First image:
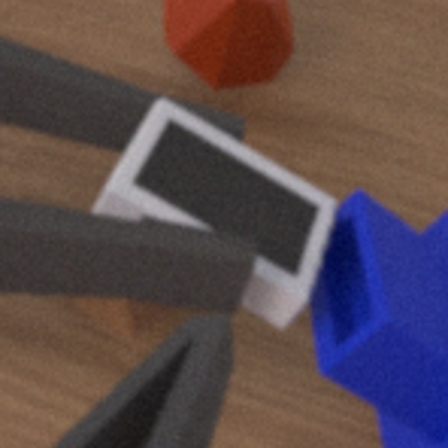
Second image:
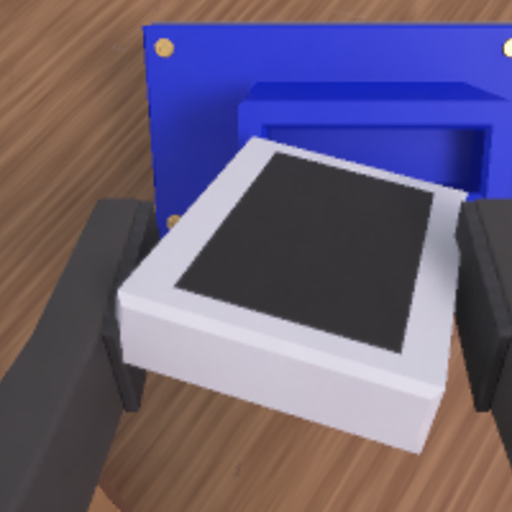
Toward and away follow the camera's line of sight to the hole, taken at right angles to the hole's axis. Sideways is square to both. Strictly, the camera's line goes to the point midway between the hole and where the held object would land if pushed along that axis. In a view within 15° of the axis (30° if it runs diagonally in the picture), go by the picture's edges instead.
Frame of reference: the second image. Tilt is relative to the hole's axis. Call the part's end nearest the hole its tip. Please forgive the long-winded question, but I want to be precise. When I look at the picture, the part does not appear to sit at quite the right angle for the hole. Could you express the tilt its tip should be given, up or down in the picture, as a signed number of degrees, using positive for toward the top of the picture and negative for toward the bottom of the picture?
-11.5°
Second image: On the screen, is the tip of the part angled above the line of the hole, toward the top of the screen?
Yes
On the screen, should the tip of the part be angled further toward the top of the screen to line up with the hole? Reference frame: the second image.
No
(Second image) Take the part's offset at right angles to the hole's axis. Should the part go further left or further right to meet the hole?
right
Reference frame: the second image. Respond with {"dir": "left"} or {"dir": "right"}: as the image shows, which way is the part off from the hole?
{"dir": "left"}
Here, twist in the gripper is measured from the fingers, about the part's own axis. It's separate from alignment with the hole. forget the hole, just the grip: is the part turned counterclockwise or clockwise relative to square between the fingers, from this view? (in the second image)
clockwise
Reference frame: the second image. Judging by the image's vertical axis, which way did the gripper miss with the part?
Down
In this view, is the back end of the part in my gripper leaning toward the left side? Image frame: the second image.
Yes
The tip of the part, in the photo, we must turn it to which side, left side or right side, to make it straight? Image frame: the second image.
left
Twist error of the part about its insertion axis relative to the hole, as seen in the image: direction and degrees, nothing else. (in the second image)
clockwise 11.2°
